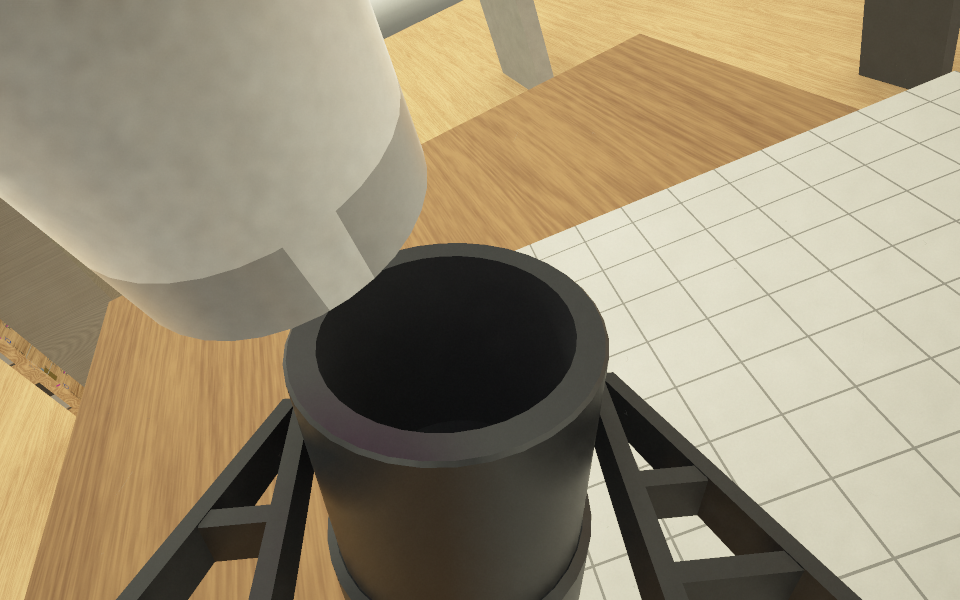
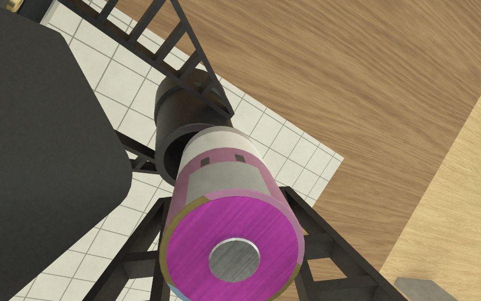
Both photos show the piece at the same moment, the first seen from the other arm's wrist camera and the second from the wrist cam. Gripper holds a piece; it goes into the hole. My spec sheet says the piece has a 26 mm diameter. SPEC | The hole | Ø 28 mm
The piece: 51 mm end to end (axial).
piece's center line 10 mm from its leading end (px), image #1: (210, 110)
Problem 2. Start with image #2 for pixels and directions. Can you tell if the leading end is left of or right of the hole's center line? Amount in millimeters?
right, 8 mm
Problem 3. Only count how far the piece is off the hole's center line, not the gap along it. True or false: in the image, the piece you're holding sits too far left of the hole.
False
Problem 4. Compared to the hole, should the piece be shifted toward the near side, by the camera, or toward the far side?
Toward the far side, 11 mm.
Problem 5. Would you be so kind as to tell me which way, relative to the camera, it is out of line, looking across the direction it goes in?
Toward the camera
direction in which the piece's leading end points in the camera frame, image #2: [-0.11, -0.29, 0.95]
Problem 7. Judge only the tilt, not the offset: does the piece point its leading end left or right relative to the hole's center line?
right
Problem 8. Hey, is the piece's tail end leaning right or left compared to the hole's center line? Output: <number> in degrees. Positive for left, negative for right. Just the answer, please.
+2
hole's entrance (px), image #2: (199, 160)
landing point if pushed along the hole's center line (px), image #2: (213, 134)
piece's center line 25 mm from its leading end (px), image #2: (225, 195)
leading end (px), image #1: (277, 206)
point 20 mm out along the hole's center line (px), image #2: (203, 195)
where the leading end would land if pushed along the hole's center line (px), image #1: (319, 361)
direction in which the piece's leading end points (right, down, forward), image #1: [0.19, 0.54, 0.82]
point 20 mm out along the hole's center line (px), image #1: (434, 158)
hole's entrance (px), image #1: (446, 329)
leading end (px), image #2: (220, 163)
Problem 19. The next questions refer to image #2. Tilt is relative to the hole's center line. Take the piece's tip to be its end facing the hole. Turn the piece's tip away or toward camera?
toward
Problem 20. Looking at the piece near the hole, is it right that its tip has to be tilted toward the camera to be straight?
Yes
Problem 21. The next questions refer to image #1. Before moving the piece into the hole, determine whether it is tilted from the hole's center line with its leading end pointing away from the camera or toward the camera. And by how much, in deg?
away, 15°
